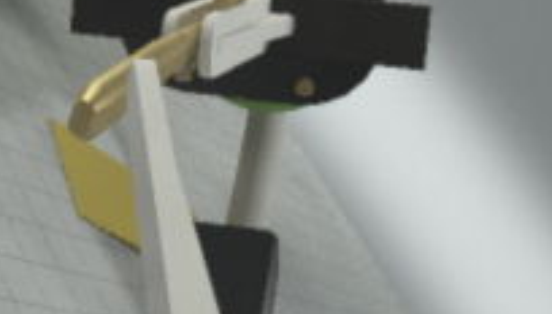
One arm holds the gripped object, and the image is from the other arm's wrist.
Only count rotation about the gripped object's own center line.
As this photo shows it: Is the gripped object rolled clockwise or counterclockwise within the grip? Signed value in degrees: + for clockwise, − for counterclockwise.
21.1
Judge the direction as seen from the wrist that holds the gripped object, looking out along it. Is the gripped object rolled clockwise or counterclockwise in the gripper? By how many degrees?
21.1° counterclockwise
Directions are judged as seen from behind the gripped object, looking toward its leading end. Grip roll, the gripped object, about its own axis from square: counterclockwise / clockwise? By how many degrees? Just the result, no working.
21.1° counterclockwise
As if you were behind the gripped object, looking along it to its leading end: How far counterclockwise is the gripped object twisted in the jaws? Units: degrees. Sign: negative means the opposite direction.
21.1
